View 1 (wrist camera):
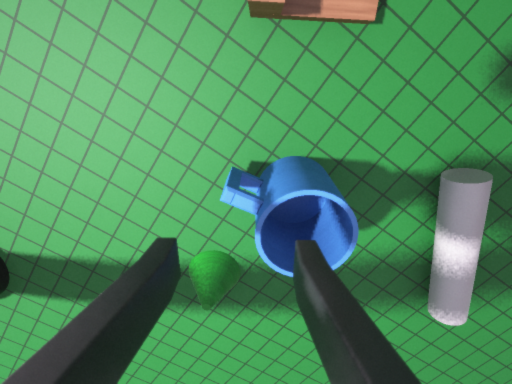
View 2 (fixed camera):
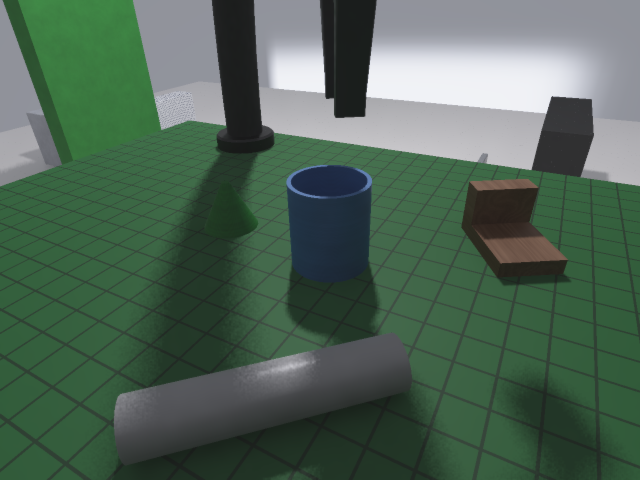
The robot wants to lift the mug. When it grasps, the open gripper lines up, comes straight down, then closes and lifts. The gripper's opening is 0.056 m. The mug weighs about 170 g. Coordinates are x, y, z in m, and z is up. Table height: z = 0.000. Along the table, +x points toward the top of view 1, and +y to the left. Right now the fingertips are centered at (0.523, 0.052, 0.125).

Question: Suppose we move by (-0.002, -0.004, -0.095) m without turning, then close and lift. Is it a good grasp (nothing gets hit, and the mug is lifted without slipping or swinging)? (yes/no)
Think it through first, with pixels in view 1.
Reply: Open fingertips: (216, 186) and (285, 187)
Their height above the table: 0.030 m
Way in: clear.
The fingers overlap it by 0.047 m from their tips.
Width at the pads: 0.042 m
Once gripped, the pads press on it about 10° from head-on.
Weight: about 170 g
Center of mass: (291, 204), 0.034 m horizontally from the middle of where it's gripped
The pads can hold that.
Answer: yes

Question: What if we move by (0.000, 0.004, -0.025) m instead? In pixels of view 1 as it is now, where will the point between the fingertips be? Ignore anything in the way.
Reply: (233, 231)

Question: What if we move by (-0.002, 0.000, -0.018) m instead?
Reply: (239, 241)
